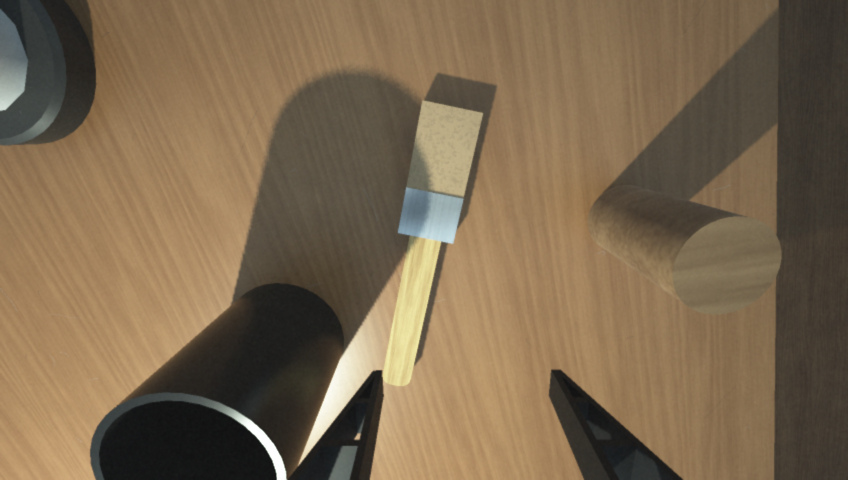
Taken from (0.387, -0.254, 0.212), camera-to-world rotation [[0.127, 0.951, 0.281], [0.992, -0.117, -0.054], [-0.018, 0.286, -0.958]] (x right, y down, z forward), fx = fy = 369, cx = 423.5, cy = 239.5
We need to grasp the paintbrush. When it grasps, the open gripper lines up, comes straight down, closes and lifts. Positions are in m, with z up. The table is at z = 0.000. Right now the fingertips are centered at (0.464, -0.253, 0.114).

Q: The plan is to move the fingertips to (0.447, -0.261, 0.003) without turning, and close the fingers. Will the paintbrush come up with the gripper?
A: Yes.
